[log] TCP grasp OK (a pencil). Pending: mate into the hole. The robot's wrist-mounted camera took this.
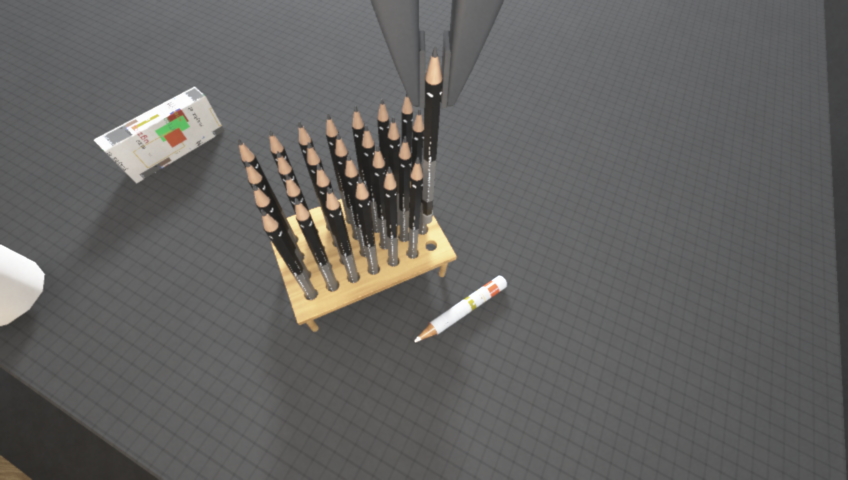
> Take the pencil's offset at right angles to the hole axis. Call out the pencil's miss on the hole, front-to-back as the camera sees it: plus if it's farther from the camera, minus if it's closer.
+5 mm

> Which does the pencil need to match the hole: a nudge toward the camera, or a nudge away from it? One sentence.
It needs a nudge toward the camera.

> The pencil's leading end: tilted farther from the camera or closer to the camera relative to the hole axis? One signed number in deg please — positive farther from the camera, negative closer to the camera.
8

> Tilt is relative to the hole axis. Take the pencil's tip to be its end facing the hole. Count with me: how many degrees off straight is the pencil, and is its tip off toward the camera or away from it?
8 degrees, away from the camera.

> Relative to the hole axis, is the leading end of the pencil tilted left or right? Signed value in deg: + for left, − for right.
-1

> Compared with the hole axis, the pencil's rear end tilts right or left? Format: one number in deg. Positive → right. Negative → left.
-1

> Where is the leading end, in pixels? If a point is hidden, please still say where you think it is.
x=427, y=219

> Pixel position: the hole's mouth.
x=431, y=245

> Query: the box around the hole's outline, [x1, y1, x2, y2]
[425, 240, 437, 250]

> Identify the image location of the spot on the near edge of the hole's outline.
x=430, y=250

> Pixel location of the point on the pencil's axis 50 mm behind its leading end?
x=428, y=183

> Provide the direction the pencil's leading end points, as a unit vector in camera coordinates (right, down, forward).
[-0.01, 0.36, 0.93]

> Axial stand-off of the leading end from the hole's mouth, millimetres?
27 mm

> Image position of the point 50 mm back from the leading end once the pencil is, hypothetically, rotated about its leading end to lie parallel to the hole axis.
x=432, y=173

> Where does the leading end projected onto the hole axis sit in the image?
x=433, y=227

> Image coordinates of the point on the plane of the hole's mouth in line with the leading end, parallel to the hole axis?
x=424, y=238

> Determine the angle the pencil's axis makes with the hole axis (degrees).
8°
